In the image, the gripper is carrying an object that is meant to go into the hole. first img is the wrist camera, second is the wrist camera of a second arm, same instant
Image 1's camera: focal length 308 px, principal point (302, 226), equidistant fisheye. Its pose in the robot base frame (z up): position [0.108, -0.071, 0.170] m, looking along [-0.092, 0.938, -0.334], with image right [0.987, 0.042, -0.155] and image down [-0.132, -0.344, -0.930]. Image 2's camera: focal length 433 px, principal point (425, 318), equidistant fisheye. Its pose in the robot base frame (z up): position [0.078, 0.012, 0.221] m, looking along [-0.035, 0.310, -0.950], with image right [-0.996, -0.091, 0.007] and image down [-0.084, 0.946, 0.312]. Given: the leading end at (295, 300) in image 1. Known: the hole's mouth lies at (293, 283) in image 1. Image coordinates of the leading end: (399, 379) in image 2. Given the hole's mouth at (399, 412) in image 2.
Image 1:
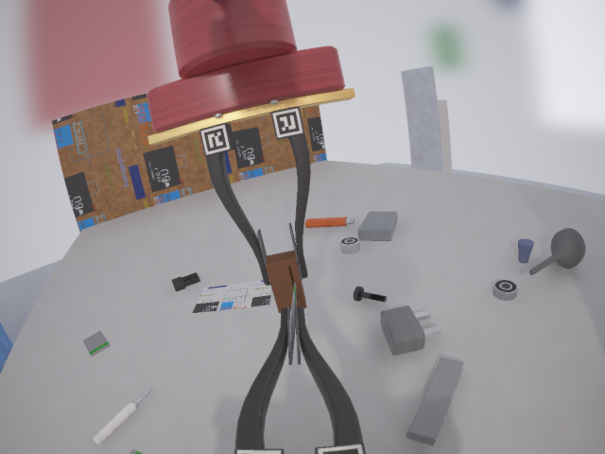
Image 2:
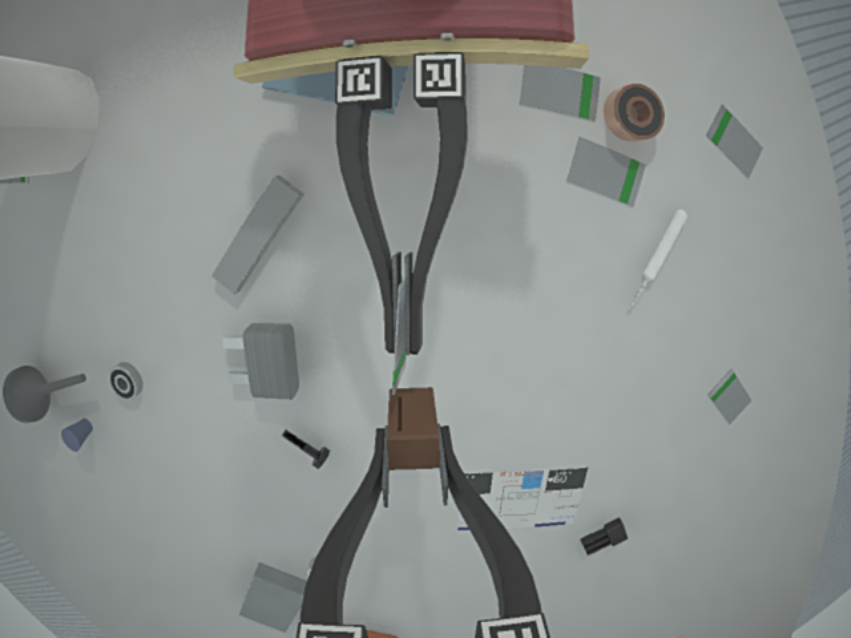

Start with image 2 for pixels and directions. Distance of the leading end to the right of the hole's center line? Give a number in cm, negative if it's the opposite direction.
0.05
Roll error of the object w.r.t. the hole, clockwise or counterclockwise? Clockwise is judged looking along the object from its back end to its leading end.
Clockwise
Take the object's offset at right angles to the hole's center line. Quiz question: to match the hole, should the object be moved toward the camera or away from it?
Toward it
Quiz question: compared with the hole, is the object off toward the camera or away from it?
Away from it
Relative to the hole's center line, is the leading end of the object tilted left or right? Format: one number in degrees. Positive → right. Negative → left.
-5
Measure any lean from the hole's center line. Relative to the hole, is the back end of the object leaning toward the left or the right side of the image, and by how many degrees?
Toward the right side, 5 degrees
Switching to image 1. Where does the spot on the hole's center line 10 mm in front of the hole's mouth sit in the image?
(294, 291)
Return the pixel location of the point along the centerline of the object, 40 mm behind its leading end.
(291, 341)
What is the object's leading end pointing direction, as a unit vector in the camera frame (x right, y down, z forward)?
[0.04, -0.31, 0.95]
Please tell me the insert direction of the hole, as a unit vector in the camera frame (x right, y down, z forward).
[-0.06, -0.28, 0.96]
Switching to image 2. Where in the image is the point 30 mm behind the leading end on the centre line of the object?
(403, 308)
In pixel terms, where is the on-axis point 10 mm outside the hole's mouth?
(398, 391)
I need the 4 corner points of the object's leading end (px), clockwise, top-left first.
(403, 366), (405, 366), (394, 394), (391, 394)
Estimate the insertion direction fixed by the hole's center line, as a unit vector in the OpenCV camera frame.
[0.02, 0.93, 0.36]
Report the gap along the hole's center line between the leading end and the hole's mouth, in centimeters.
1.20 cm
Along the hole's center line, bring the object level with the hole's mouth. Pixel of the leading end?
(400, 404)
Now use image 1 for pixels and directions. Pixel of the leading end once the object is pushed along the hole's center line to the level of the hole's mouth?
(295, 291)
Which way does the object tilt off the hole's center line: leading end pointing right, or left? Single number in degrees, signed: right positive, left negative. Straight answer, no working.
5
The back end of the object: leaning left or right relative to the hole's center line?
Left
